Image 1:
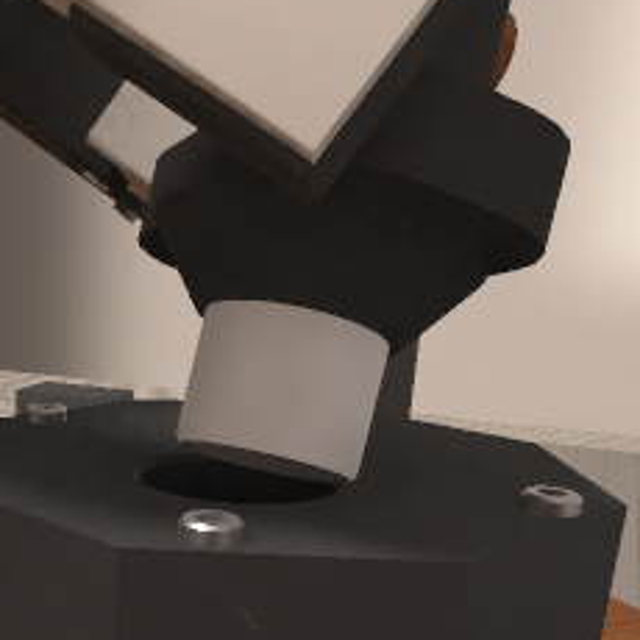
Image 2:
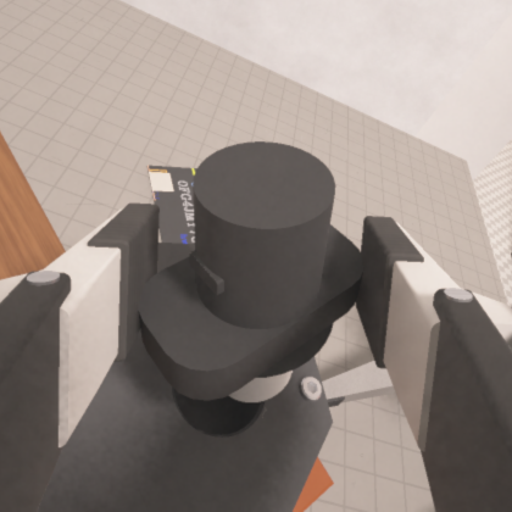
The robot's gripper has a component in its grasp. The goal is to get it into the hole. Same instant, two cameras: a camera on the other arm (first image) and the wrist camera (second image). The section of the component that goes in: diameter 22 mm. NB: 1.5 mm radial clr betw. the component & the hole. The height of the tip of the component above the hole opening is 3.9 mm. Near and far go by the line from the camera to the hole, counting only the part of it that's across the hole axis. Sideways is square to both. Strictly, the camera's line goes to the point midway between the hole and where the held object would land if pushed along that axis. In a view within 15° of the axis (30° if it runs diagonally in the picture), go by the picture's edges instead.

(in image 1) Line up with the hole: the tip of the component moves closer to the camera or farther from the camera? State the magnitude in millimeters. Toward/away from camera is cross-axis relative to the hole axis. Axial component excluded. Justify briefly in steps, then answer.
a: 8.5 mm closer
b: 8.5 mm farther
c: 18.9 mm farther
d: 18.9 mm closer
Image 1: lower end at x=263, y=462, hole at x=237, y=475
Image 2: lower end at x=253, y=366, hole at x=220, y=384
Let g be the gap along the axis, d the offset away from image 1's camera, and s the offset to the right in image 1
s ≈ 3.1 mm
In image 1 it looks 1.8 mm out along the axis: 0.97 g + 0.24 d = 1.8
In image 2 it looks 4.2 mm across the axis (right is positive): -0.74 d - 0.67 s = 4.2
Solving: g = 4.0 mm, d = -8.5 mm
So: b
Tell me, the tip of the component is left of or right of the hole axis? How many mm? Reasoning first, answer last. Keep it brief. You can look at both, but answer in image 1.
Lower end at x=263, y=462, hole at x=237, y=475
Gap along the axis ≈ 3.9 mm
Pushed straight in, it lands at x=261, y=493
Its miss has a component of 25.0 px right
Scale that way ≈ 8.09 px/mm
Offset = 25.0 / 8.09 = 3.1 mm
So: 3.1 mm right
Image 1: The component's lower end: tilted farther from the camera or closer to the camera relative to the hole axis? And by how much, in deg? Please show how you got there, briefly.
If it were straight, the component would be seen about 77° from end-on
It's seen about 96° from end-on
Its rear end leans 96 - 77 = 19° farther from the camera, so its lower end points closer to the camera
So: 19 deg closer
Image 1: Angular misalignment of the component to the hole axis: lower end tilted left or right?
left
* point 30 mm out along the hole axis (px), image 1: x=255, y=229
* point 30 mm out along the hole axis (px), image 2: x=263, y=328
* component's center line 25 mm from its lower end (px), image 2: x=257, y=307
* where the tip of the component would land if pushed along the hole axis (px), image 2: x=247, y=372
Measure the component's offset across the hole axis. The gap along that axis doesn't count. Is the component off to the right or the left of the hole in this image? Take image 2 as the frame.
The right
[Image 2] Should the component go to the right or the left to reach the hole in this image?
The left
